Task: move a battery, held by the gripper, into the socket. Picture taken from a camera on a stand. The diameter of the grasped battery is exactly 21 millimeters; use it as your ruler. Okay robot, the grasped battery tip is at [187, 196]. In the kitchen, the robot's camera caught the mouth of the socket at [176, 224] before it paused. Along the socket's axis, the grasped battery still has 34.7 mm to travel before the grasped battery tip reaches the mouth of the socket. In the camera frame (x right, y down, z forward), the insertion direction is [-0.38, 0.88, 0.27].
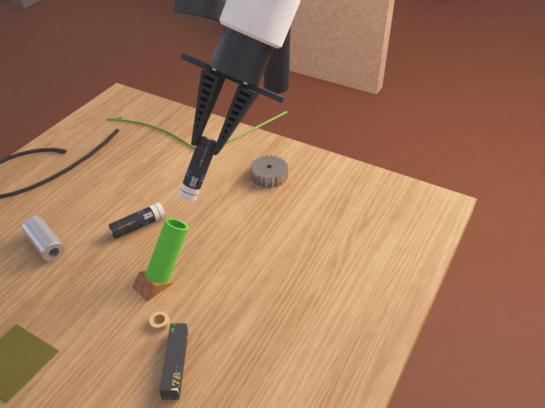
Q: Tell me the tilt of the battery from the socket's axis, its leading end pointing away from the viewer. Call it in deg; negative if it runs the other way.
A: 0
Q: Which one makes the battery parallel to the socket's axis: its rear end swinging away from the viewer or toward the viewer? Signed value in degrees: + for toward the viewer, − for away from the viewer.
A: 0
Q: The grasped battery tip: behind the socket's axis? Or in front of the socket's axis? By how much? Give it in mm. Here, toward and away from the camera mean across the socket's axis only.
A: Hard to tell from this view: probably between 6 mm in front and 8 mm behind. A closer look or another angle would help.
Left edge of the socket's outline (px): [168, 220]
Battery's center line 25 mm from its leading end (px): [194, 176]
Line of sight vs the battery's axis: 72 deg
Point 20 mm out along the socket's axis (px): [182, 208]
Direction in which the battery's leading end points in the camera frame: [-0.38, 0.89, 0.27]
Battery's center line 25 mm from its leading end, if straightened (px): [194, 176]
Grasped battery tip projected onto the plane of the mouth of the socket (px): [176, 223]
